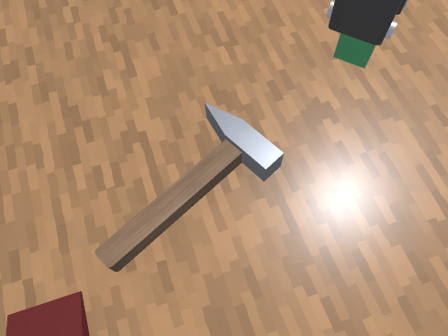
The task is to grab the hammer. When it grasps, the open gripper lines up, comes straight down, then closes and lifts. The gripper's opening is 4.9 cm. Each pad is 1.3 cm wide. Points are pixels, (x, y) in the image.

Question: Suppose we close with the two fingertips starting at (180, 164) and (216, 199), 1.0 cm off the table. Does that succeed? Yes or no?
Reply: Yes
